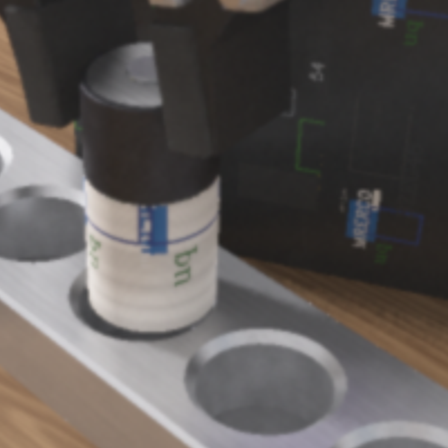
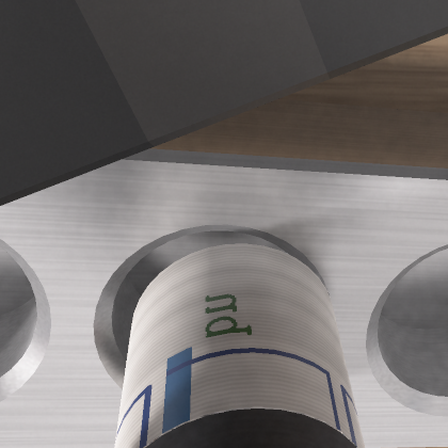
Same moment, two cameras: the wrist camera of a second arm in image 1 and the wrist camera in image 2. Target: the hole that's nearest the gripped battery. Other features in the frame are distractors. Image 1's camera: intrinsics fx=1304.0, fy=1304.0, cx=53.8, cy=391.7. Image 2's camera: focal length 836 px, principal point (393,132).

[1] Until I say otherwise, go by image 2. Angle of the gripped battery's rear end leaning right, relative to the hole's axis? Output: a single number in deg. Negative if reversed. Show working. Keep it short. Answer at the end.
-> Tip at (235,328)
10 mm back along its center line: (237,378)
If it were straight, that would be at (237,378)
The difference has a component of 0.0 px left
At about 8.51 px/mm, that's 0.0 / 8.51 = 0.0 mm
Its rear end leans asin(0.0 / 10) = 0° that way
Answer: 0
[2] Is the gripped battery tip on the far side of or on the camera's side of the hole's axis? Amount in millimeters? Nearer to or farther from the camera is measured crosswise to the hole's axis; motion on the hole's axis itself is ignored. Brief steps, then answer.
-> Image 2: tip at (235,328), hole at (216,326)
Image 1: tip at (152,293), hole at (142,294)
Let g be the gap along the axis, d the offset away from image 2's camera, and s the offset to the right in image 2
s ≈ 2.4 mm
In image 2 it looks 0.3 mm out along the axis: 0.59 g + 0.81 d - 0.01 s = 0.3
In image 1 it looks 0.2 mm out along the axis: 0.79 g - 0.44 d - 0.42 s = 0.2
Solving: g = 1.2 mm, d = -0.5 mm
Answer: Camera's side, 0.5 mm
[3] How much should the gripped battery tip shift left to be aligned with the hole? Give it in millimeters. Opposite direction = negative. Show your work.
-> Tip at (235,328), hole at (216,326)
Gap along the axis ≈ 1.3 mm
Pushed straight in, it lands at (234,322)
Its miss has a component of 18.6 px right
Scale that way ≈ 7.75 px/mm
Offset = 18.6 / 7.75 = 2.4 mm
Answer: 2.4
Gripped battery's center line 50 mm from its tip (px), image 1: (151,73)
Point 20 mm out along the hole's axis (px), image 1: (141,214)
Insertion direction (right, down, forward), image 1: [0.05, 0.74, 0.67]
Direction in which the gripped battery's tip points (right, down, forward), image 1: [0.05, 0.74, 0.67]
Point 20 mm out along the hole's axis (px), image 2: (217,436)
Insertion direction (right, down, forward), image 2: [-0.20, -0.39, 0.90]
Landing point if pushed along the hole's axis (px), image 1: (152,298)
